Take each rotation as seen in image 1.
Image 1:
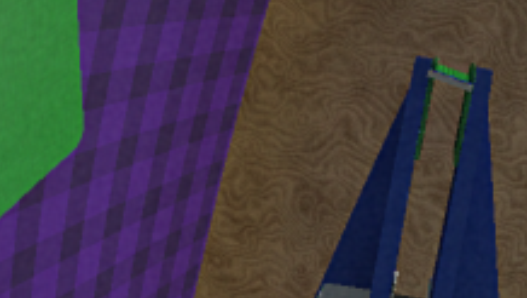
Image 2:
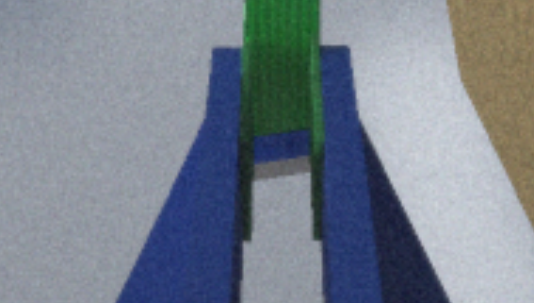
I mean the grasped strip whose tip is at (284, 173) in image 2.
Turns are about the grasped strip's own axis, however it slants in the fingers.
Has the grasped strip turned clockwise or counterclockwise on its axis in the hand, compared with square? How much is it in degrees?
clockwise, 10 deg
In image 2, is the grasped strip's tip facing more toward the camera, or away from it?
away
